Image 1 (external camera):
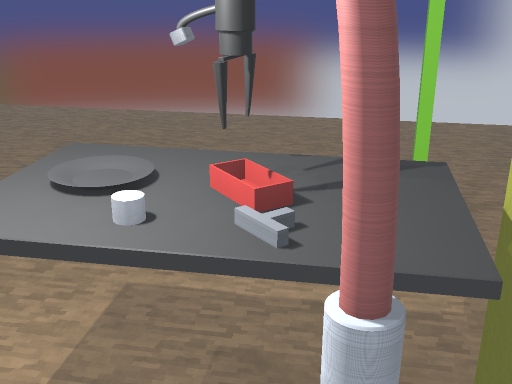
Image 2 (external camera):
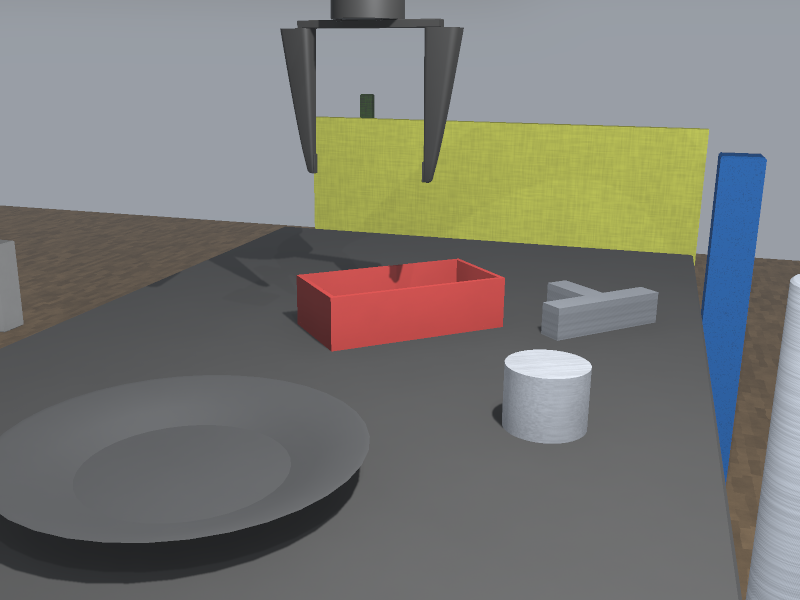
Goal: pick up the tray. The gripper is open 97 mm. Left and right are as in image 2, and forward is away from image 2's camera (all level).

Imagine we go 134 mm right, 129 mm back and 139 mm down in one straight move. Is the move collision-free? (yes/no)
no
